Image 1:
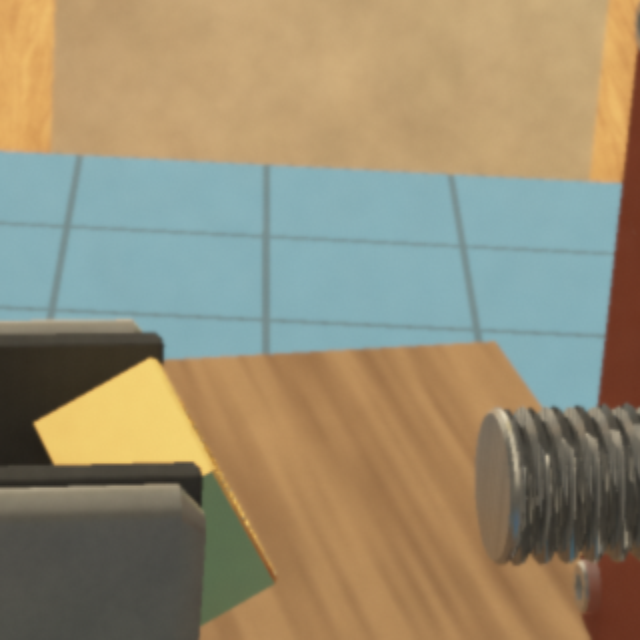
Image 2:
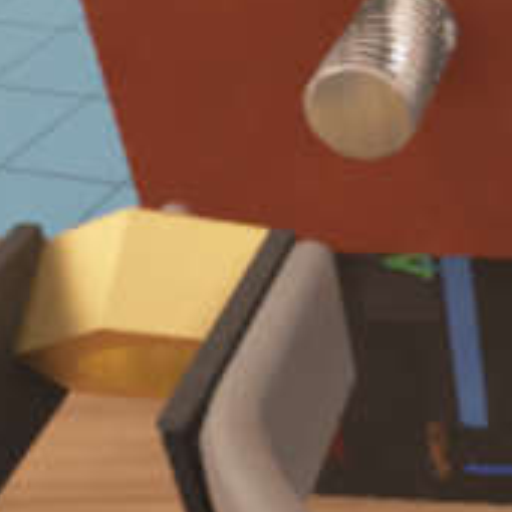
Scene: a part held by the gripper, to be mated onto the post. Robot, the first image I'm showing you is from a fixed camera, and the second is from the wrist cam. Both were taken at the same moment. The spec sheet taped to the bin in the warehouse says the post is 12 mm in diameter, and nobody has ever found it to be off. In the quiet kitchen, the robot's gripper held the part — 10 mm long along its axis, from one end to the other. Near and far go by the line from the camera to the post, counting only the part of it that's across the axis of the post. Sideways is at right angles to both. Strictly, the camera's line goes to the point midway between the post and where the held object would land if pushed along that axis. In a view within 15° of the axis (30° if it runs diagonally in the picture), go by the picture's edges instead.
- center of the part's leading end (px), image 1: (217,468)
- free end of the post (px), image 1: (491,486)
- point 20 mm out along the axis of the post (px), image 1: (224,495)
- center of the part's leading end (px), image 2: (181,257)
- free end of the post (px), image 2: (358,114)
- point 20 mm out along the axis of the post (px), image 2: (290,236)
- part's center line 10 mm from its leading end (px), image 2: (159,367)
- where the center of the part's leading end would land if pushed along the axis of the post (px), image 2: (260,142)
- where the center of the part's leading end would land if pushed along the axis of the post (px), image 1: (455,461)
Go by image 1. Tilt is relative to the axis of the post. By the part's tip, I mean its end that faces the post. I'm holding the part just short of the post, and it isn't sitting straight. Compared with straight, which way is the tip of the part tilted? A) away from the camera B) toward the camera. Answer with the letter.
B
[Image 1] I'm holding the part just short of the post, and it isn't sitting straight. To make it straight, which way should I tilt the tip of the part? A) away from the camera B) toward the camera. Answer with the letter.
A
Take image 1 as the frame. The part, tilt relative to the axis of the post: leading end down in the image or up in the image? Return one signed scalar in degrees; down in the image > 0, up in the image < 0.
-27.8
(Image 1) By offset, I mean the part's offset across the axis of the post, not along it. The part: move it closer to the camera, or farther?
Closer
